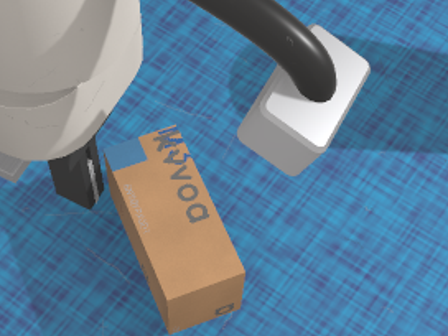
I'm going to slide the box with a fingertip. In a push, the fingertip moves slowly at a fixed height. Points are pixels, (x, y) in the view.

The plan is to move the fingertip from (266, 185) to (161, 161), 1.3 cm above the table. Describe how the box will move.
It slides, and turns counterclockwise by about 20° (seen from above).
